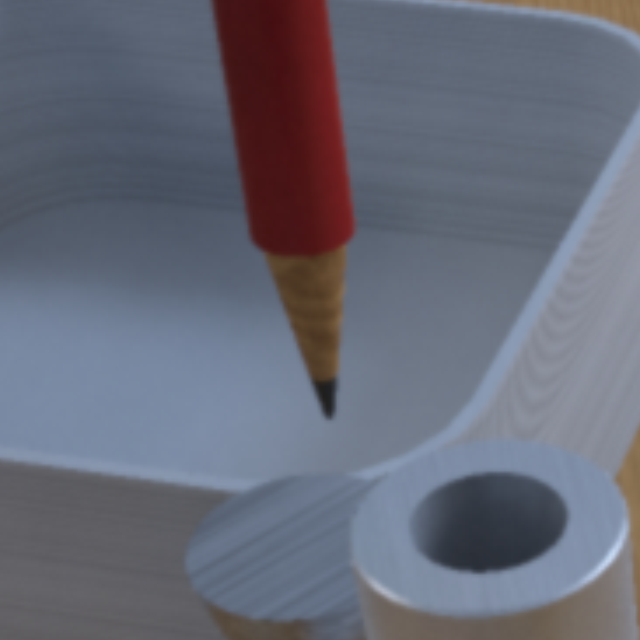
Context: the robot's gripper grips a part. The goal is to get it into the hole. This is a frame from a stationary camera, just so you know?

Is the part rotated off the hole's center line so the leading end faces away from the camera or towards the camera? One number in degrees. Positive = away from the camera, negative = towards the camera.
-1
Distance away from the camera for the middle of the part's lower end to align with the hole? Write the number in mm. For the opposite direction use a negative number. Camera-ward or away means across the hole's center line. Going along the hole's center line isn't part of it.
-5
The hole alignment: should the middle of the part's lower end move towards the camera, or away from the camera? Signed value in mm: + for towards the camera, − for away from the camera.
5
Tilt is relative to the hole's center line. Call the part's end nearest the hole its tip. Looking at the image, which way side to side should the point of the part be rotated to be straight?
Right
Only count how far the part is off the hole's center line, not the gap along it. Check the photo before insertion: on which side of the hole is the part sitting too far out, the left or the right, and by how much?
The left, 13 mm
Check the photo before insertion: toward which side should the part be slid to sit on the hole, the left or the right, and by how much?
The right, 13 mm
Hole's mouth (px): (488, 521)
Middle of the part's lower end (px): (329, 416)
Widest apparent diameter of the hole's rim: 160 px
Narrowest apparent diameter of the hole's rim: 99 px
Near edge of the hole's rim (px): (499, 571)
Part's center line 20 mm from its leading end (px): (302, 229)
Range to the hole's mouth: 20.3 cm
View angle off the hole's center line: 51°
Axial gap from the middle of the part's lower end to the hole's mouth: 11 mm
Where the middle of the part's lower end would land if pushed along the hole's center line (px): (347, 507)
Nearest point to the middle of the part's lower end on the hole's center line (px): (476, 430)
